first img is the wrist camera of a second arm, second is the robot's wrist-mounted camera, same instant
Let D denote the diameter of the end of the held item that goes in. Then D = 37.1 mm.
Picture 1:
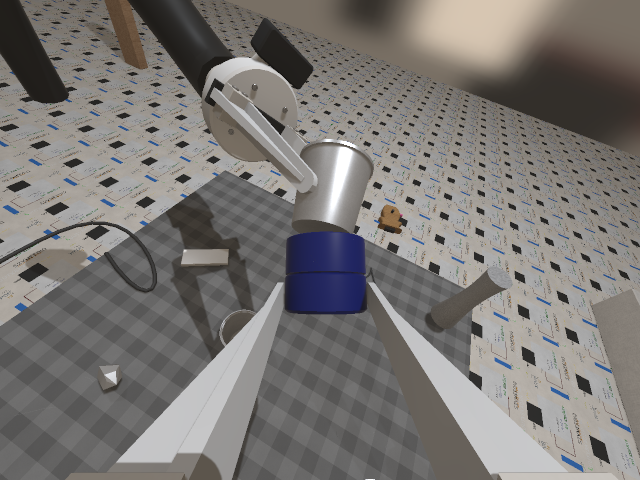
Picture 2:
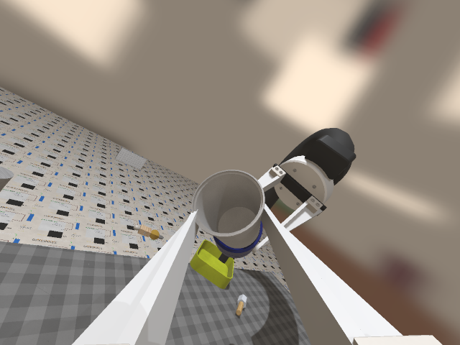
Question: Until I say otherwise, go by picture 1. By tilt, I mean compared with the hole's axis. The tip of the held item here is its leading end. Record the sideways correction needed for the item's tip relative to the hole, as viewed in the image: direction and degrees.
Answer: Right, 12°
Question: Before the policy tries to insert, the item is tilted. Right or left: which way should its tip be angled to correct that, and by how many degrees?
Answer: Right, 12 degrees
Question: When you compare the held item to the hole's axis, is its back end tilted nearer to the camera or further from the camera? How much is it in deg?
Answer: 5° further
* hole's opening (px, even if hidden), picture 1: (325, 240)
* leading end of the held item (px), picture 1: (321, 232)
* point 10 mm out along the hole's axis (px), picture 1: (325, 224)
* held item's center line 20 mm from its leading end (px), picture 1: (327, 202)
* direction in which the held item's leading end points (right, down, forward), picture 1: [-0.21, 0.94, -0.28]
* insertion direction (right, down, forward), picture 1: [0.00, 0.98, -0.21]
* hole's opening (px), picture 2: (236, 225)
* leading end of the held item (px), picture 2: (238, 225)
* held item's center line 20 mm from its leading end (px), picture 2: (234, 216)
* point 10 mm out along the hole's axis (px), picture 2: (237, 221)
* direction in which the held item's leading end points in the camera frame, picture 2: [0.19, 0.60, 0.78]
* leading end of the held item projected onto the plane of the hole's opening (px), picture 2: (238, 227)
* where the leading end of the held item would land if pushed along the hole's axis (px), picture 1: (321, 241)
